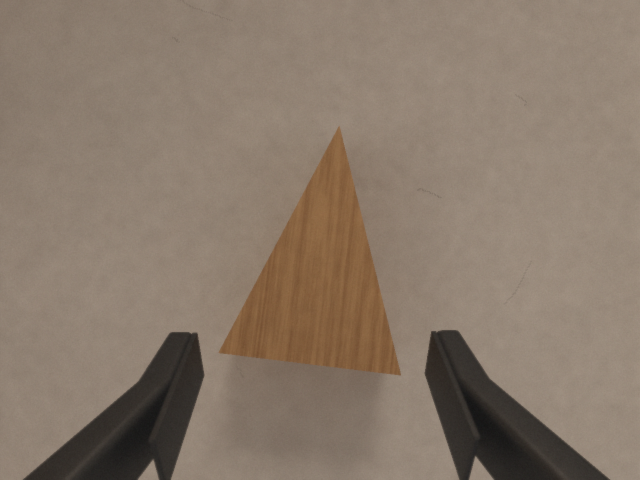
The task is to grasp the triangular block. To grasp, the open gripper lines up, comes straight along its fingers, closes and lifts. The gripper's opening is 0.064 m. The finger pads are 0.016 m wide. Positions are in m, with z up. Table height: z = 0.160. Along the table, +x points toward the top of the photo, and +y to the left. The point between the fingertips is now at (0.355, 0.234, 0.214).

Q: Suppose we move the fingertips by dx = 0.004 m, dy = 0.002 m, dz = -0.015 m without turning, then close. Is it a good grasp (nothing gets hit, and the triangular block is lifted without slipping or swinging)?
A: No.
